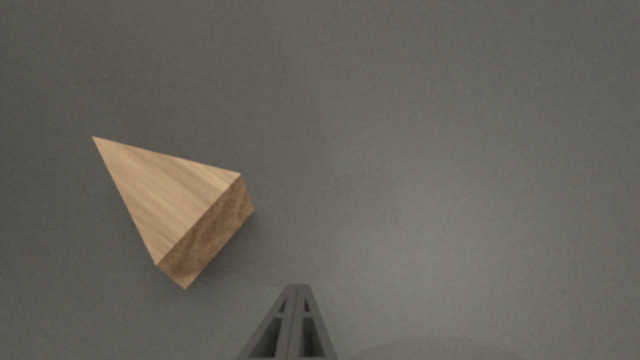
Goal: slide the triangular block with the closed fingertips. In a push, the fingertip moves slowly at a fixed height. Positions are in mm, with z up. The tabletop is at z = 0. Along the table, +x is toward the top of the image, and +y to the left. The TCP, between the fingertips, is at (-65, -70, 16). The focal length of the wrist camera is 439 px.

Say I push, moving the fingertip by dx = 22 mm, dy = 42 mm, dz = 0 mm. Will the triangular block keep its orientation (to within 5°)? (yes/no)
no

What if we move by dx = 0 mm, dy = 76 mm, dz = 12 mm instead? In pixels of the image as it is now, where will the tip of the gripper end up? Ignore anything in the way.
(55, 296)

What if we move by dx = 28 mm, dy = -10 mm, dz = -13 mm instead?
(327, 238)

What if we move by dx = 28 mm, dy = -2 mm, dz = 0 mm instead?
(307, 226)

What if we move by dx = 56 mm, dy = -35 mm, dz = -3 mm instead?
(390, 161)
